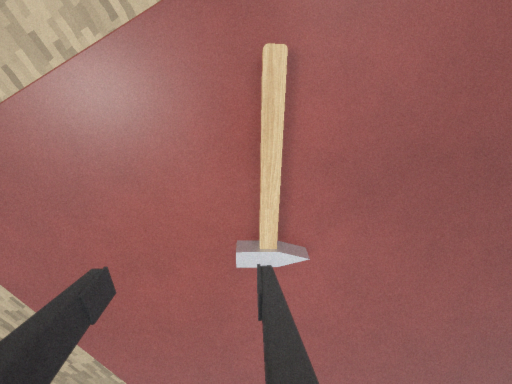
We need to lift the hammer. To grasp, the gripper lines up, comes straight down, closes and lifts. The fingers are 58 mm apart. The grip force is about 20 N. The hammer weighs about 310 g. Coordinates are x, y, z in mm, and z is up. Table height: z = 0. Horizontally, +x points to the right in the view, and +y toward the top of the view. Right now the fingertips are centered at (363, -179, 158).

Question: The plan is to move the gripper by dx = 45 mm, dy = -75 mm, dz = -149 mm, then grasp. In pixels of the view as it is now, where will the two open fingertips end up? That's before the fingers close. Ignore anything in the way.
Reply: (242, 230) and (291, 229)

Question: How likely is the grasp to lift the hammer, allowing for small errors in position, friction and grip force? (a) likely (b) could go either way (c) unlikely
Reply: a
